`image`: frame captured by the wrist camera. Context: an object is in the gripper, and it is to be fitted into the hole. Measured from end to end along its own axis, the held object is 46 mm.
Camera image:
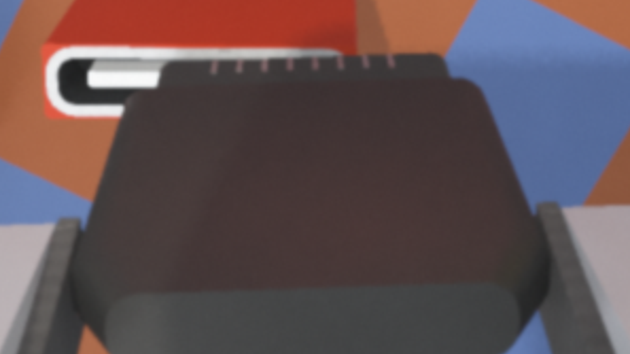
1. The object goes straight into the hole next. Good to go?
No. Swing the object's back end 2 deg left, pivoting on its leading end. Move the object 10 mm left and 3 mm to the far side. Then slide it straight in.
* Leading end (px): [303, 77]
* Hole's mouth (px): [199, 82]
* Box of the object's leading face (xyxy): [159, 52, 446, 103]
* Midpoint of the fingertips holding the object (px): [309, 253]
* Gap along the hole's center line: 2 mm
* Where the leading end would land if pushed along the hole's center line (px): [303, 70]
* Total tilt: 2 deg
